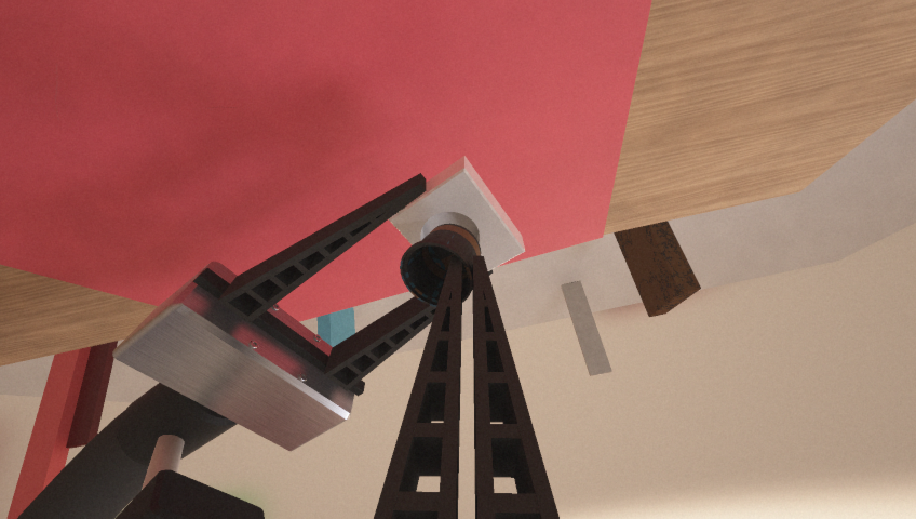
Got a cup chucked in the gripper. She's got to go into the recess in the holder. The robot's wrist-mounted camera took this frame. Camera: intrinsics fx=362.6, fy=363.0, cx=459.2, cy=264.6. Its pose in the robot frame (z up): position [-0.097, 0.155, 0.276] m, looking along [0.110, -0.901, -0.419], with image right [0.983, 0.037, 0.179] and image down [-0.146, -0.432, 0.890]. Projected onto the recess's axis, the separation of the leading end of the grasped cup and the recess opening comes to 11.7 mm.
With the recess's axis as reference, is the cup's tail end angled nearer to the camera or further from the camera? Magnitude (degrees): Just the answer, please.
Nearer, 2°

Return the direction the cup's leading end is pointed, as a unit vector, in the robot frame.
[0.46, -0.49, -0.74]

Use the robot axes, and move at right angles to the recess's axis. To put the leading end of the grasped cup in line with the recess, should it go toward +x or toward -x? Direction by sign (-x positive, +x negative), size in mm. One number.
2.0

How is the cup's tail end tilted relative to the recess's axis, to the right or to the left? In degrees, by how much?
Left, 17°

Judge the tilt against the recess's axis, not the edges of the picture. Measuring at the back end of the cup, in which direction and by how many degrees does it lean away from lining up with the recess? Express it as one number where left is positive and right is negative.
+17°

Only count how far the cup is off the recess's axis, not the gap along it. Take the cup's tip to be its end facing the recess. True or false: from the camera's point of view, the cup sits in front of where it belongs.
True

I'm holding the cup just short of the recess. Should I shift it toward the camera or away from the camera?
I should shift it away from the camera.

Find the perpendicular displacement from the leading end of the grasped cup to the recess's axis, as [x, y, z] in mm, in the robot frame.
[-2.0, -1.1, 0.2]

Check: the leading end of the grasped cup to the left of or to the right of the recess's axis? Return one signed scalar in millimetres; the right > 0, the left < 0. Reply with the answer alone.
1.9

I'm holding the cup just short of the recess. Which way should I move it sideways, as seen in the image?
Left.
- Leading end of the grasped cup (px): (453, 249)
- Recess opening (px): (450, 238)
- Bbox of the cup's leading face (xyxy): [427, 223, 480, 273]
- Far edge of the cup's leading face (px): (451, 272)
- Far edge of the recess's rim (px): (448, 262)
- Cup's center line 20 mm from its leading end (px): (438, 272)
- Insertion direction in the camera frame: [0.02, -0.59, 0.81]
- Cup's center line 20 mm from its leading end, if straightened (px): (451, 276)
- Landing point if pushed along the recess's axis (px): (454, 236)
